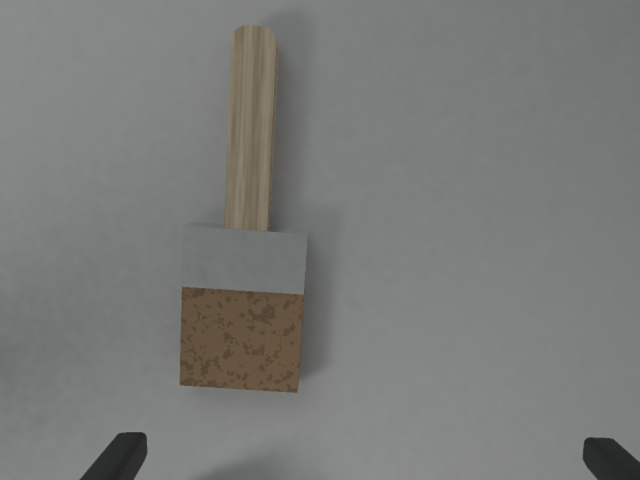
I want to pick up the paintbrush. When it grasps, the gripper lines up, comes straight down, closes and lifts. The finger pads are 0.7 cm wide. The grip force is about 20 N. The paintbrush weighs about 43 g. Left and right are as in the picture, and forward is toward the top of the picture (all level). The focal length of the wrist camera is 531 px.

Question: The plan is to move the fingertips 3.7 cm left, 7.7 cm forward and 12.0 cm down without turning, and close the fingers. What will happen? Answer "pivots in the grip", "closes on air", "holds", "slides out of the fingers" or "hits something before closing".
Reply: holds

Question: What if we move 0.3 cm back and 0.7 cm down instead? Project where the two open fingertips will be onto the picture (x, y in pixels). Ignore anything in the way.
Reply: (158, 440) and (566, 445)

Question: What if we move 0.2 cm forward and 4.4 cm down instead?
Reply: (194, 358) and (511, 361)

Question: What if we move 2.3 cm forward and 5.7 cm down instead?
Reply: (201, 278) and (501, 281)

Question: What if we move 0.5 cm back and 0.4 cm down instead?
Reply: (153, 456) and (573, 461)

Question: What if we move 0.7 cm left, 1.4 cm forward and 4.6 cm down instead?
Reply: (172, 318) and (488, 321)
